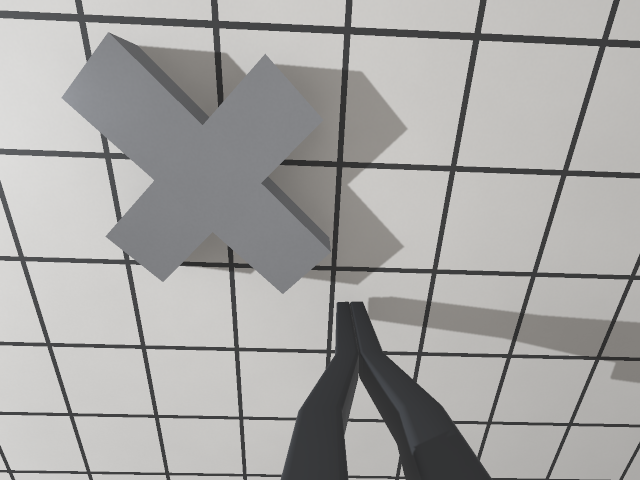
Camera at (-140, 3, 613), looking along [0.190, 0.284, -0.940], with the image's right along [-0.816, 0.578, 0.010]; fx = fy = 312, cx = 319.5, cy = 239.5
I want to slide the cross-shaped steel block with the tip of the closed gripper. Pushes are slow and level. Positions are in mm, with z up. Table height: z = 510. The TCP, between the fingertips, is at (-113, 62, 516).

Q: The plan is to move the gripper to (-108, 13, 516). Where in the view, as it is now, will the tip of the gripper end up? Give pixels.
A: (253, 215)

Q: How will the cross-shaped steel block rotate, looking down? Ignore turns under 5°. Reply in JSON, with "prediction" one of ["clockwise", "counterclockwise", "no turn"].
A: {"prediction": "no turn"}

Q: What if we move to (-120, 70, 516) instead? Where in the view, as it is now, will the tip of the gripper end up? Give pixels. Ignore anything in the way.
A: (379, 319)
